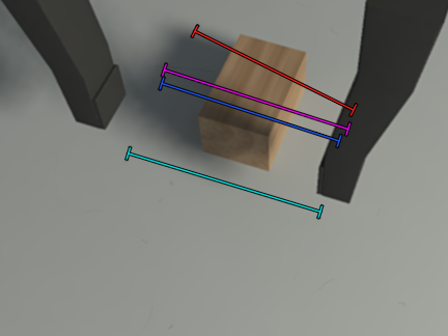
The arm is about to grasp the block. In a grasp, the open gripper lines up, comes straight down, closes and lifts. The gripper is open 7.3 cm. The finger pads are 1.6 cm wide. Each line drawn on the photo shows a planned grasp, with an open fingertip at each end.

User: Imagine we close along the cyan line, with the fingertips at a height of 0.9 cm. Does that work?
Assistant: No
